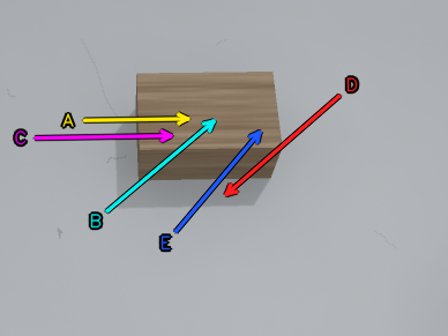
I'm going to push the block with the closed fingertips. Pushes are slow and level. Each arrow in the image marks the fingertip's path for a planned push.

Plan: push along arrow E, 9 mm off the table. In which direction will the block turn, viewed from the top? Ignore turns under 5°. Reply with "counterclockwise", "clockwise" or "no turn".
counterclockwise
